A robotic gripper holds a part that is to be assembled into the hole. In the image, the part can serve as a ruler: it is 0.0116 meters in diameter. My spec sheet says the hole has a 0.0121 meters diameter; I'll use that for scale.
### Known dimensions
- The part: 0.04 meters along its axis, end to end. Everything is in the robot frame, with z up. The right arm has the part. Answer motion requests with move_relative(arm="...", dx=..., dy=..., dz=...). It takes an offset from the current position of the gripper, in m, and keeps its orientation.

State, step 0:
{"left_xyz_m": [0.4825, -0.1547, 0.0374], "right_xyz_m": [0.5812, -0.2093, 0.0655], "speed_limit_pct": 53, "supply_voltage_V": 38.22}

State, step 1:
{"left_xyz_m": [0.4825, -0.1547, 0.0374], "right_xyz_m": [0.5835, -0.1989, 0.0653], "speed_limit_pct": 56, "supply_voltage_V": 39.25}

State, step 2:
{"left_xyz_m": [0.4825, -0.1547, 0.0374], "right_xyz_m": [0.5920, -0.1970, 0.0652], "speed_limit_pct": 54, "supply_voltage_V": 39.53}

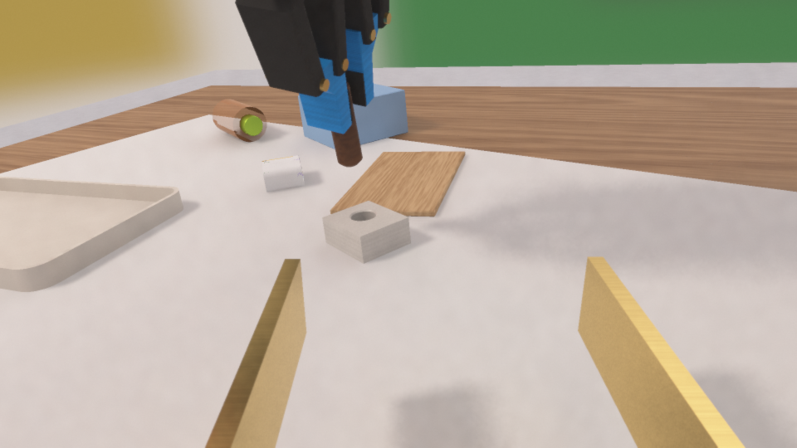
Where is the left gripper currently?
[0.4825, -0.1547, 0.0374]

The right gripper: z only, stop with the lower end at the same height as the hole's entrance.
move_relative(arm="right", dx=0.0000, dy=0.0000, dz=-0.0261)
